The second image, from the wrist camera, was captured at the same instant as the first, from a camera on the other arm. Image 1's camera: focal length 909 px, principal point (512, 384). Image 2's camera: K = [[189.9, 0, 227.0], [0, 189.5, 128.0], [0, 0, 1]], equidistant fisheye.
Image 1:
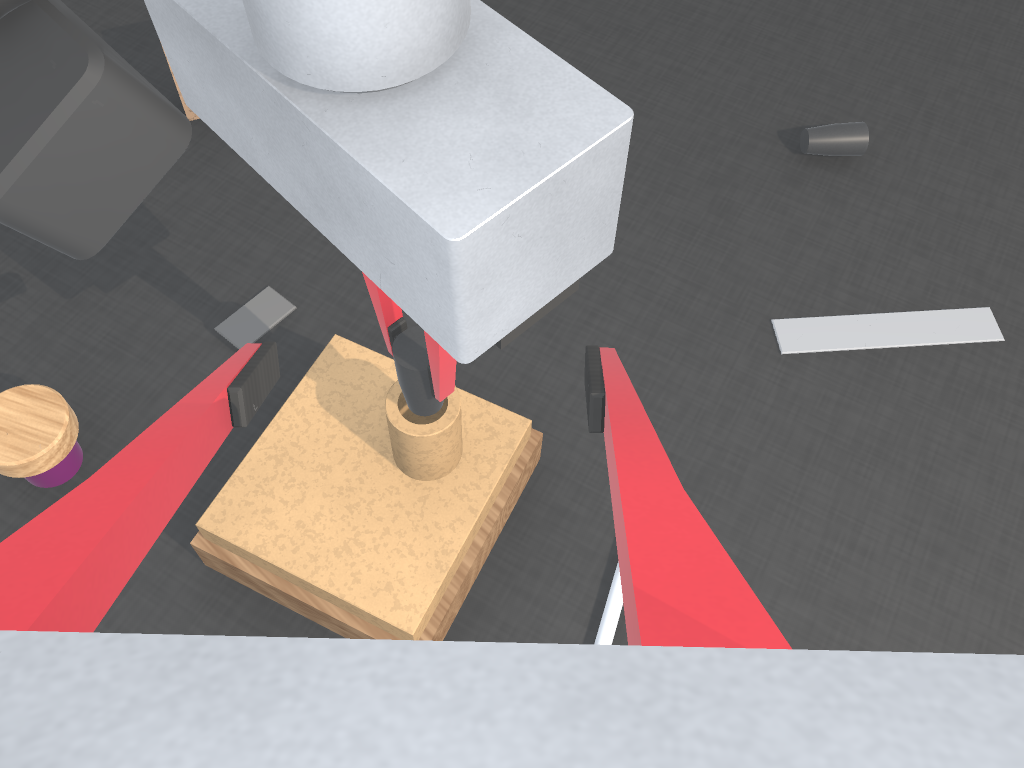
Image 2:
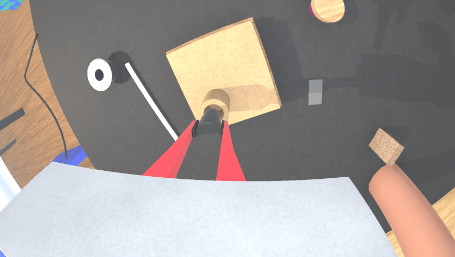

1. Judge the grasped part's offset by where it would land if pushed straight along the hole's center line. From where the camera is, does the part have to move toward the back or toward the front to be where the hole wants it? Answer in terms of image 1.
back
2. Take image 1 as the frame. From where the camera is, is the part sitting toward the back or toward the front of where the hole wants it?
front
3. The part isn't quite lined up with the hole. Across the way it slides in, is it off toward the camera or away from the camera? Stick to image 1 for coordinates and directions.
toward
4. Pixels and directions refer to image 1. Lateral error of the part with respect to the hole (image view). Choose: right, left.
Right
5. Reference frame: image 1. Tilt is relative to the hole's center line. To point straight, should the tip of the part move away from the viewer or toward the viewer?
away
